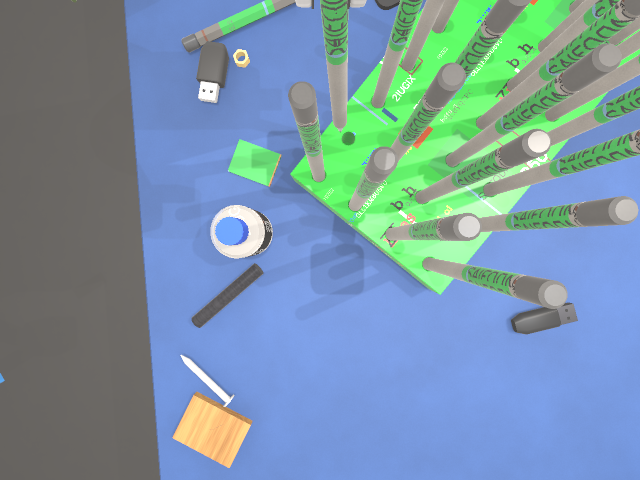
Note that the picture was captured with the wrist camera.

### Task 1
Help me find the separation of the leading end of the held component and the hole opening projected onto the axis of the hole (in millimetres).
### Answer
5.2 mm
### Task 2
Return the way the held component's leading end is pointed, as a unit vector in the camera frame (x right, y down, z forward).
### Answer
[0.08, 0.00, 1.00]
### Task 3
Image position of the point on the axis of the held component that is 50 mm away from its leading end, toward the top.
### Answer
[338, 95]
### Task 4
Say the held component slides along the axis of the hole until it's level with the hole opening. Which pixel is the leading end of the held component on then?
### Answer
[340, 134]
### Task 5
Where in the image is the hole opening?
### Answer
[348, 138]
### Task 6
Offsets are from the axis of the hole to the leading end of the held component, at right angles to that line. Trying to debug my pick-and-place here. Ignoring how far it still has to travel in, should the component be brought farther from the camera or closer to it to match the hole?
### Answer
Closer
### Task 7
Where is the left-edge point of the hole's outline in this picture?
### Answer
[341, 137]
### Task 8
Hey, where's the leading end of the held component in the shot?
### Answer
[340, 132]
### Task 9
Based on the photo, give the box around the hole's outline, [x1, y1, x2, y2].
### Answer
[341, 131, 355, 144]
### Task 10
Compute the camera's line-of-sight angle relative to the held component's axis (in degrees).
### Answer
19 degrees
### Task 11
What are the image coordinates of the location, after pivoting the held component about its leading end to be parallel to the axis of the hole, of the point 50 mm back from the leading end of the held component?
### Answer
[343, 94]
